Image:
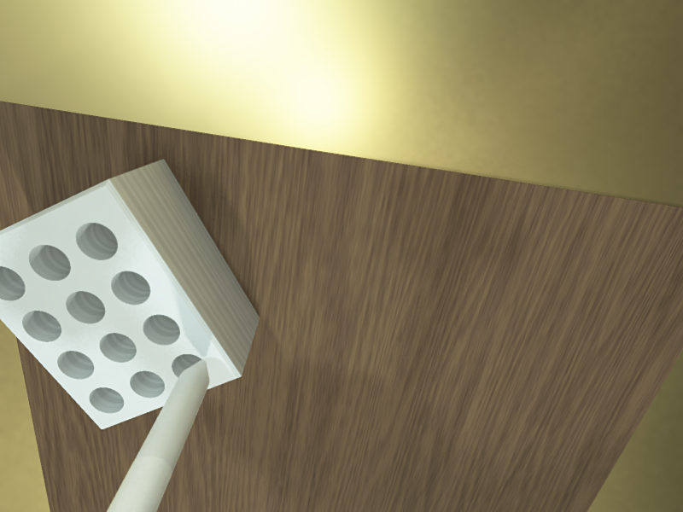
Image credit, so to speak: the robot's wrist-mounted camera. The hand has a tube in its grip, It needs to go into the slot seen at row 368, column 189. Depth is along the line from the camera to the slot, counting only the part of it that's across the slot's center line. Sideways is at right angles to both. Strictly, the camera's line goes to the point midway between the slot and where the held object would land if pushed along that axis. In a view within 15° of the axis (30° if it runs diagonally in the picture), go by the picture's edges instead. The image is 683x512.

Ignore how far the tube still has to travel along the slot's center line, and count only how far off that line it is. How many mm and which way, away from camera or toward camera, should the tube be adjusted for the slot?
5.9 mm away from the camera.

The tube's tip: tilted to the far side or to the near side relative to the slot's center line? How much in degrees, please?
0°

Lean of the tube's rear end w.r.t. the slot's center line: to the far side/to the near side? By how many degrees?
0°

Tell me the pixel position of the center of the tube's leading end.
(202, 363)

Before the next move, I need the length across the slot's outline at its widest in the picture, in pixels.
36 px

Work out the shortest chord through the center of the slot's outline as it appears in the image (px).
27 px

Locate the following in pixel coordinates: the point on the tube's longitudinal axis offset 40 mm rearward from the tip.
(151, 471)

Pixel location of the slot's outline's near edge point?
(195, 355)

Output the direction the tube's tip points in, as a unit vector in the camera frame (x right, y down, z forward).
[-0.03, -0.38, 0.92]

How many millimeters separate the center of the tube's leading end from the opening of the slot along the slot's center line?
2.0 mm

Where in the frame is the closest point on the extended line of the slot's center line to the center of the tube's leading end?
(187, 372)

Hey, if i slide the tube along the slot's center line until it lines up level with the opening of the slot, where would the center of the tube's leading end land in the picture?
(204, 359)

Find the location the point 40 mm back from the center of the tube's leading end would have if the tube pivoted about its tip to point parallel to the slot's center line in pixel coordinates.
(151, 471)

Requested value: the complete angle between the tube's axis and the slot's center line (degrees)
0°
